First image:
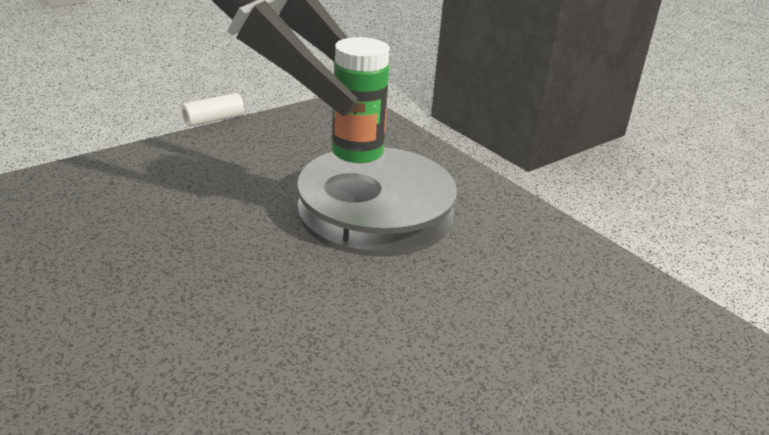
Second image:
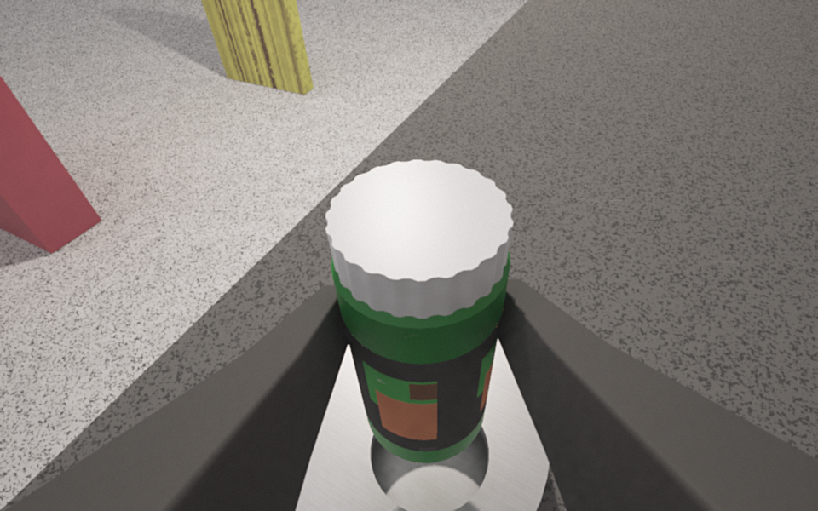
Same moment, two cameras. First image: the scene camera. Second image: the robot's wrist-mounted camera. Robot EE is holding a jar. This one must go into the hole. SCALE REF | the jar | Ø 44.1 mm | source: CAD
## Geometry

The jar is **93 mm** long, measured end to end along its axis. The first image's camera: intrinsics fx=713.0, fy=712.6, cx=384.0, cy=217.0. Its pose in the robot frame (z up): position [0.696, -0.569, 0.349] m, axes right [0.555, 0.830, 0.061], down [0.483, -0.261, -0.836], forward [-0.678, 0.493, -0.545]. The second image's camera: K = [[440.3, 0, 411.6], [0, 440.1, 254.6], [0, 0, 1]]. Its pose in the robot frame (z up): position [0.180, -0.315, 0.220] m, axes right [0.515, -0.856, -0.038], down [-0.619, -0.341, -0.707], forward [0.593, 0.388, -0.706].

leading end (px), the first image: x=357, y=152
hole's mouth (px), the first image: x=352, y=187
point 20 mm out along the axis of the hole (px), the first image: x=353, y=167
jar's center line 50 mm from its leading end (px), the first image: x=360, y=97
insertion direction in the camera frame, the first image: [-0.06, 0.84, 0.55]
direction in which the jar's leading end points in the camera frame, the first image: [-0.06, 0.84, 0.55]
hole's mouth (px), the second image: x=429, y=448
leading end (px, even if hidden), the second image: x=425, y=404
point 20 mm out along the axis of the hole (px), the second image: x=428, y=428
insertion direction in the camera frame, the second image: [0.04, 0.71, 0.71]
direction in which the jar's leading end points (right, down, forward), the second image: [0.04, 0.71, 0.71]
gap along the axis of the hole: 35 mm
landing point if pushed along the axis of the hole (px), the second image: x=426, y=442
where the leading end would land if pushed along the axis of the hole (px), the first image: x=356, y=187
